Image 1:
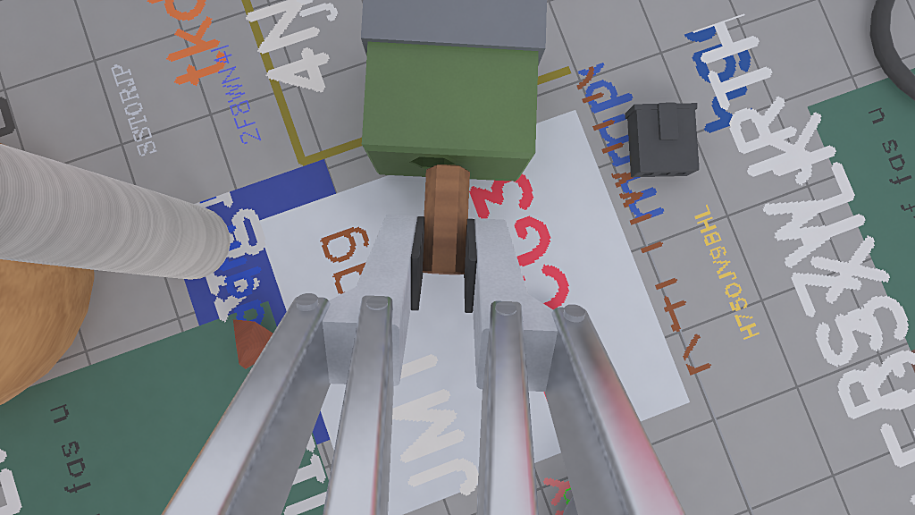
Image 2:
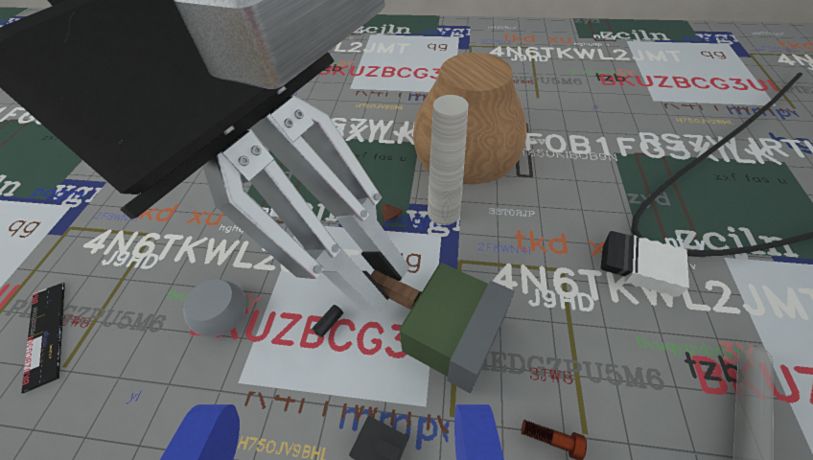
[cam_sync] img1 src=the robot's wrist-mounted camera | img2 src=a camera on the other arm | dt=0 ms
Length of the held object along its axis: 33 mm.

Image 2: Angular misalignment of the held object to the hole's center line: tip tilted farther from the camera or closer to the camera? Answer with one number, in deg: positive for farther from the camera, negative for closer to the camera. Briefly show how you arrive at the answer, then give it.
Tip at (417, 301)
30 mm back along its center line: (375, 280)
If it were straight, that would be at (375, 280)
The difference has a component of 0.0 px farther from the camera
At about 0.54 px/mm, that's 0.0 / 0.54 = 0.0 mm
Its tail end leans asin(0.0 / 30) = 0° that way
Answer: 0
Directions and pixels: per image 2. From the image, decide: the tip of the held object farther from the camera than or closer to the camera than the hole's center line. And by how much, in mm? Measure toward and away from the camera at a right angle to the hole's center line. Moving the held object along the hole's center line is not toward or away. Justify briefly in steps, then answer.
Image 2: tip at (417, 301), hole at (423, 296)
Image 1: tip at (448, 169), hole at (432, 163)
Let g be the gap along the axis, d the offset away from image 2's camera, and s the offset downward in image 2
s ≈ 4.2 mm
In image 2 it looks 2.5 mm out along the axis: 0.98 g - 0.22 d = 2.5
In image 1 it looks 1.6 mm out along the axis: 0.96 g + 0.25 d + 0.1 s = 1.6
Solving: g = 1.9 mm, d = -2.7 mm
Answer: 2.7 mm closer
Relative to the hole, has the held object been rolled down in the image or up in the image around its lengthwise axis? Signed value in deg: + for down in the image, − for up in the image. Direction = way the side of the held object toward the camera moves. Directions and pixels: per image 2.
0
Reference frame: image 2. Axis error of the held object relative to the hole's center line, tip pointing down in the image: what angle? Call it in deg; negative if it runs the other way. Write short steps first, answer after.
Tip at (417, 301)
30 mm back along its center line: (375, 280)
If it were straight, that would be at (375, 280)
The difference has a component of 0.0 px down in the image
At about 1.58 px/mm, that's 0.0 / 1.58 = 0.0 mm
Its tail end leans asin(0.0 / 30) = 0° that way
Answer: 0
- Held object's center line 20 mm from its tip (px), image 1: (445, 232)
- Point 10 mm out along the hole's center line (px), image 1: (431, 194)
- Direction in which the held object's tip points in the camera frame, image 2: [0.87, 0.37, -0.33]
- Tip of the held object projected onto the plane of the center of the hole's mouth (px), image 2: (419, 302)
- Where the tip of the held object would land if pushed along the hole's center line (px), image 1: (448, 163)
